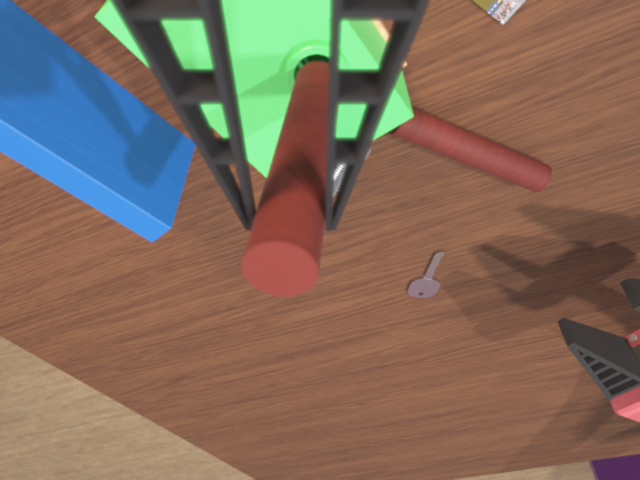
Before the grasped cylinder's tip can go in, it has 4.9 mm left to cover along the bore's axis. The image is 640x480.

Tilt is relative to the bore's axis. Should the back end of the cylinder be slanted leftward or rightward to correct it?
It should be slanted rightward.
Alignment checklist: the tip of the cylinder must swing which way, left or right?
left
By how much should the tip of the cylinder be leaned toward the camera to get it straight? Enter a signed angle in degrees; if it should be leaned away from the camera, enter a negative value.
5°
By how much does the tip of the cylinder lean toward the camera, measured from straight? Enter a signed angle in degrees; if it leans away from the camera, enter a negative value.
-5°
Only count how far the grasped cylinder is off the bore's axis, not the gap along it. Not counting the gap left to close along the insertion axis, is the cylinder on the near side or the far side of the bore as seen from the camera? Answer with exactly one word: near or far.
far
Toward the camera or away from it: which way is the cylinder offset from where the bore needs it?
Away
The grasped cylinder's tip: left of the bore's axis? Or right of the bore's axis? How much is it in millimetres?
Right, 0.6 mm
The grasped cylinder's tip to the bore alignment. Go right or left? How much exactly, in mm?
Left, 0.6 mm
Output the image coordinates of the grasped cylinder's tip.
(318, 84)
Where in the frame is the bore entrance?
(316, 76)
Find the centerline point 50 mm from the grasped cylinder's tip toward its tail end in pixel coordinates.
(303, 153)
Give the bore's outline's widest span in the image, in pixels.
46 px
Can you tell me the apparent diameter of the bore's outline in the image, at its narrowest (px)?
43 px
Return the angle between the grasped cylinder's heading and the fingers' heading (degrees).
75°
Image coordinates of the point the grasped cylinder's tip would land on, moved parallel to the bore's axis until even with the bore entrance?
(318, 77)
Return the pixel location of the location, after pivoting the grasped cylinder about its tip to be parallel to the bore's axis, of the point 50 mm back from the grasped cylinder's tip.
(318, 166)
